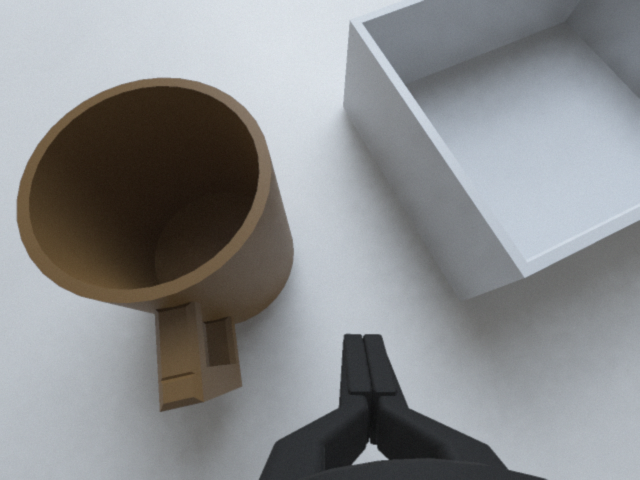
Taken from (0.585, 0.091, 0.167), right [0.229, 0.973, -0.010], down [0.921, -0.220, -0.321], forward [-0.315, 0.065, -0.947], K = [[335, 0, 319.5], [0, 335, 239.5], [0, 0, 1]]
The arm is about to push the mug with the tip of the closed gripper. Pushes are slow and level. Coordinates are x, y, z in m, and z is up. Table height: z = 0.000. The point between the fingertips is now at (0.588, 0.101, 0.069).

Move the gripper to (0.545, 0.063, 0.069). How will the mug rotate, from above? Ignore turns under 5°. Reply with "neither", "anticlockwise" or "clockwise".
neither

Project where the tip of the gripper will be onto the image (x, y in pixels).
(202, 242)

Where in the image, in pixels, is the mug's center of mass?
(201, 244)
